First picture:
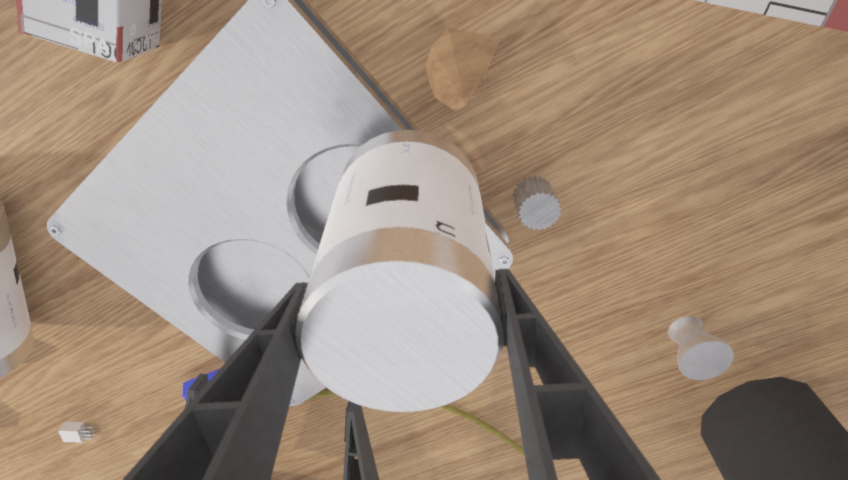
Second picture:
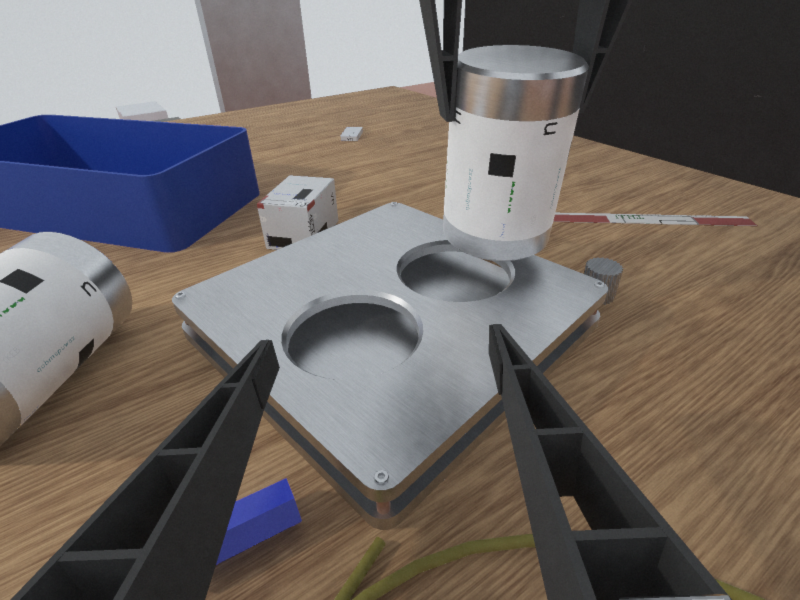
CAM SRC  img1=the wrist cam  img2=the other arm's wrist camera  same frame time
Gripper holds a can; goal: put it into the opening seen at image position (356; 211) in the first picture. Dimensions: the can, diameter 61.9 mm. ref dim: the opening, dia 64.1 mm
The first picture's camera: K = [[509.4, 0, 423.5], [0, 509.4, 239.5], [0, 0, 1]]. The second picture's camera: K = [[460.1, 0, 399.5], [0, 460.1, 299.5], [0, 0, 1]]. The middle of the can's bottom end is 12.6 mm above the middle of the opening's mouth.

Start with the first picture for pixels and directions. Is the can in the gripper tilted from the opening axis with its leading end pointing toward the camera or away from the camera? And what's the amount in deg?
Toward, 4 degrees
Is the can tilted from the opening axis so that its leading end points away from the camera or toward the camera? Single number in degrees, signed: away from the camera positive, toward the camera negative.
-4
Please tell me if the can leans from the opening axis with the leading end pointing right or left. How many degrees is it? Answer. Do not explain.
Left, 1 degree
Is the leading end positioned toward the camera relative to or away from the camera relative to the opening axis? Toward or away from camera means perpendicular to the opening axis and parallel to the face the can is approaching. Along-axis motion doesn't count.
Toward
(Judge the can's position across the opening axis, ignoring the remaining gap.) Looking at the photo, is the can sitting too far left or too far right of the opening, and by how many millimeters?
Too far right, 22.4 mm
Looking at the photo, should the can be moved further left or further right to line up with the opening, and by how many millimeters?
Further left, 22.4 mm
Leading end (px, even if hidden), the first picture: (409, 193)
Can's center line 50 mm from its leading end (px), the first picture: (405, 260)
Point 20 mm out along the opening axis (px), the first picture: (351, 231)
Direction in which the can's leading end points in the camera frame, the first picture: [0.01, -0.56, 0.83]
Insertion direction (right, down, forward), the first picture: [0.01, -0.51, 0.86]
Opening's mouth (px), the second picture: (455, 267)
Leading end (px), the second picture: (494, 233)
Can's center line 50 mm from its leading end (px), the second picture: (506, 151)
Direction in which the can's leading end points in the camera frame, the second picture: [0.01, 0.77, 0.63]
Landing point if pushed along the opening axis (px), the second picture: (492, 251)
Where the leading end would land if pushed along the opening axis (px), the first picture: (410, 182)
